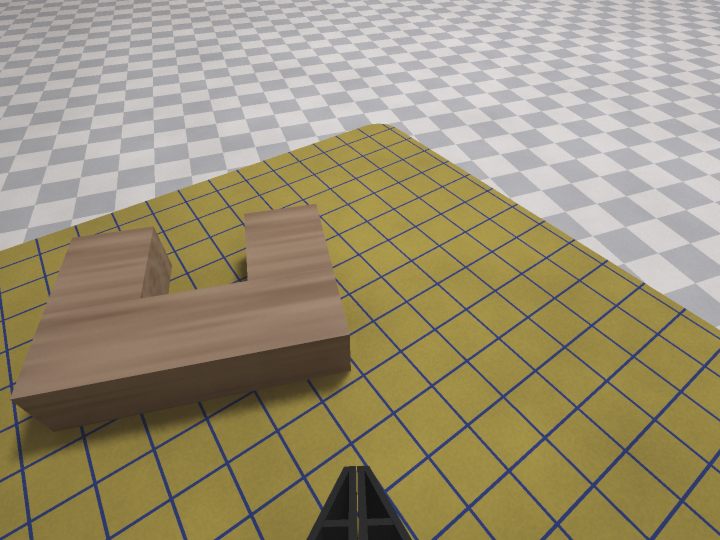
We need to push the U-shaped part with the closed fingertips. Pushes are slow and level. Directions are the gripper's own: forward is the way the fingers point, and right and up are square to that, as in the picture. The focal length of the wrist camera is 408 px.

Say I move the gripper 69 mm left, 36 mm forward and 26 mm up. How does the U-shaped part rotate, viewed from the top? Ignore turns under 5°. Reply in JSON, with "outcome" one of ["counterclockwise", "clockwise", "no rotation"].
{"outcome": "clockwise"}

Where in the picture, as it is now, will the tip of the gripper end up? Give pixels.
(113, 332)

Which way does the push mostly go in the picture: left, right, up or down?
left
